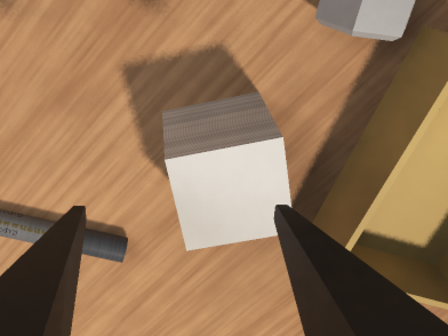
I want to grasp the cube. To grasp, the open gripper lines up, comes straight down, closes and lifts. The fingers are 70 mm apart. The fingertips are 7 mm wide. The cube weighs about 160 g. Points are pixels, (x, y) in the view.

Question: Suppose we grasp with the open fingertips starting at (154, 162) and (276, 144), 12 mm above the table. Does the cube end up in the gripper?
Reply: Yes
